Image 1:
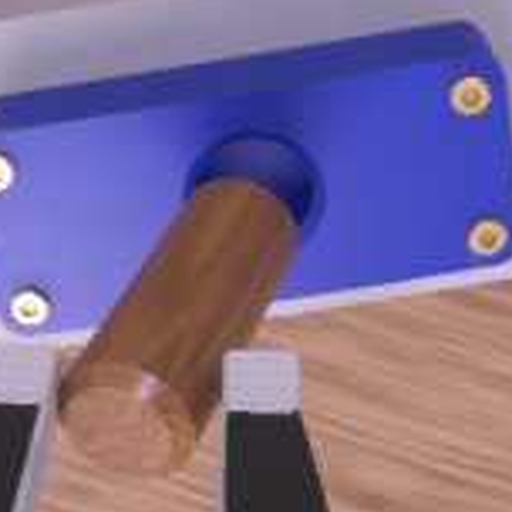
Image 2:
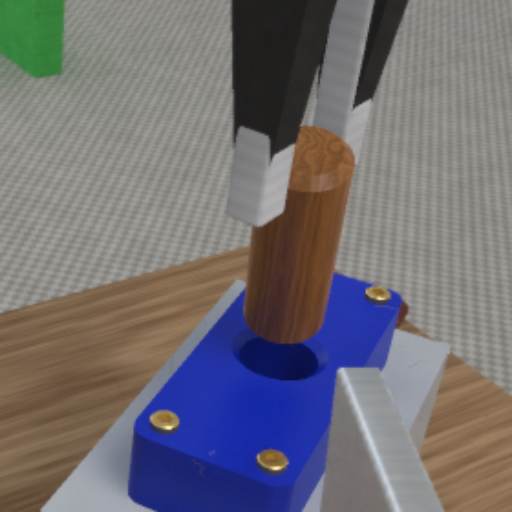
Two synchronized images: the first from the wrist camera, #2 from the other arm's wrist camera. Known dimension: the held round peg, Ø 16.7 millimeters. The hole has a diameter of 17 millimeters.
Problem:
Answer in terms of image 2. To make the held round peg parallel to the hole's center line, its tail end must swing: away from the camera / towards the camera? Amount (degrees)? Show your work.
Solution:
If it were straight, the held round peg would be seen about 57° from end-on
It's seen about 39° from end-on
Its tail end leans 57 - 39 = 18° towards the camera, so its tip points away from the camera
=> 18° away
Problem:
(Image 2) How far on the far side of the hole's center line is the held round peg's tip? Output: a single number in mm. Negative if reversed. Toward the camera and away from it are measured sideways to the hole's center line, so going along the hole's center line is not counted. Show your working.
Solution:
Image 2: tip at (283, 318), hole at (279, 351)
Image 1: tip at (243, 225), hole at (254, 198)
Let g be the gap along the axis, d the offset away from image 2's camera, and s the offset to the right in image 2
s ≈ -0.6 mm
In image 2 it looks 6.9 mm out along the axis: 0.83 g + 0.56 d = 6.9
In image 1 it looks -1.5 mm across the axis (right is positive): 0.91 d + 0.41 s = -1.5
Solving: g = 9.2 mm, d = -1.4 mm
=> -1.4
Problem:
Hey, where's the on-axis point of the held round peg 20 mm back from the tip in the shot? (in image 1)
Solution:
(196, 303)
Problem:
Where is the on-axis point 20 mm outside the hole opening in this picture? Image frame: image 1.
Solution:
(254, 259)
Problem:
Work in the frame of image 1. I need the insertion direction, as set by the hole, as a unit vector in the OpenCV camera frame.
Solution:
[0.02, -0.27, 0.96]
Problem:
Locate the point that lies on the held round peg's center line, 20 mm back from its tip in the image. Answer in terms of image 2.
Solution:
(292, 253)
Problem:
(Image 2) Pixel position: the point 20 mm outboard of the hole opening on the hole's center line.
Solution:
(294, 271)
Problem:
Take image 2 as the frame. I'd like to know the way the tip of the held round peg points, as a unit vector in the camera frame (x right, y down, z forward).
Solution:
[0.04, 0.60, 0.80]
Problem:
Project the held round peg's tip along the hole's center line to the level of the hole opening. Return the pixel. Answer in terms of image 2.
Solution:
(276, 354)
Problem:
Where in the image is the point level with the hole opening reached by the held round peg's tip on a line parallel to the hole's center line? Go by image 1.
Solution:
(243, 198)
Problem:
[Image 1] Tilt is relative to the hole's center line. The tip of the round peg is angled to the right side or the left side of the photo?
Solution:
It is angled to the right side.
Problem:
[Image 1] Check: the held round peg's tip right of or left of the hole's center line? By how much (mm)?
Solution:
1.5 mm left
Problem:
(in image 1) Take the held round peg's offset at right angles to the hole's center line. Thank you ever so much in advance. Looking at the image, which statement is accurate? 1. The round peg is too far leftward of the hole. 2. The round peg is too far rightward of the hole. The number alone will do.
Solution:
1
